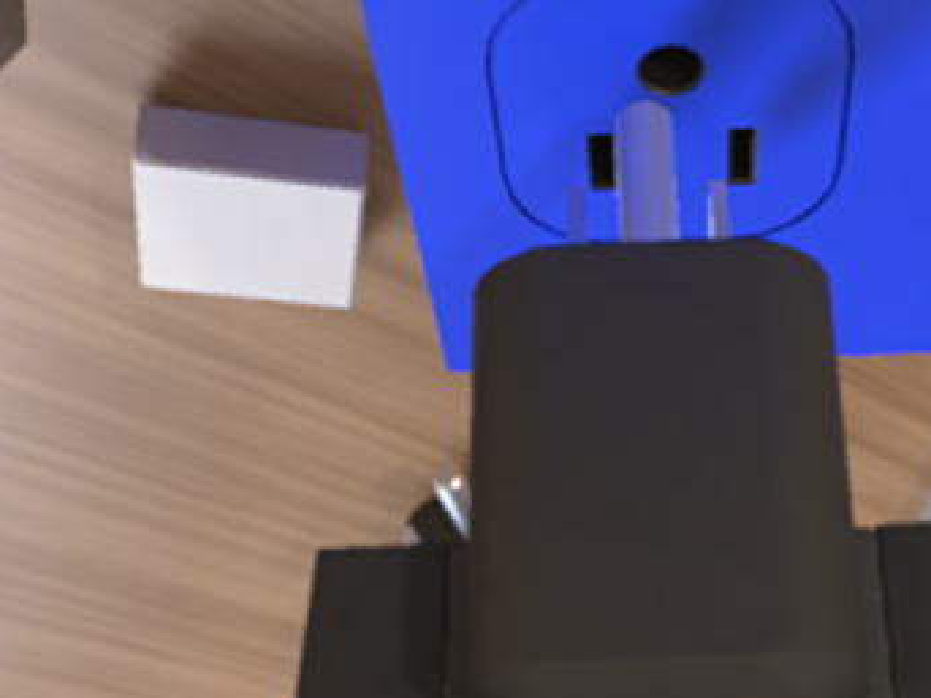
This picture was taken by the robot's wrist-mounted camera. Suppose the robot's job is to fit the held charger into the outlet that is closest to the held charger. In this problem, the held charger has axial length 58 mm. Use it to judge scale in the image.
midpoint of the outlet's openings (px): [672, 120]
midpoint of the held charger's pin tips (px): [645, 165]
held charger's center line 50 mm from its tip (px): [668, 683]
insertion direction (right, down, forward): [-0.05, -0.89, 0.44]
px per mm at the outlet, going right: 11.3
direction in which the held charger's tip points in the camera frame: [-0.05, -0.89, 0.44]
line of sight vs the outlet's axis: 47.0 degrees
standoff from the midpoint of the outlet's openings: 3.8 mm
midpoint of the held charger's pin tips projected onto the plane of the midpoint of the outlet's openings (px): [644, 132]

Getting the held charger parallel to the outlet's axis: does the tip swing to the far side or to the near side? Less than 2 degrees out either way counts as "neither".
neither

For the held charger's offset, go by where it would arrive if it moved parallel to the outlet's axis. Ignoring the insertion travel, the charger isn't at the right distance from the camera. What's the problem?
It's too far from the camera.

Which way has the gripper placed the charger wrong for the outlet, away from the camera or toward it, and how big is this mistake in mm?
Away from the camera, 1.4 mm.

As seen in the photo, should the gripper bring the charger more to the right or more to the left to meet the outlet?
It should bring it more to the right.

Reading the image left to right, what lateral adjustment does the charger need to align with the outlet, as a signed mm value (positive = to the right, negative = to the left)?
+2.5 mm
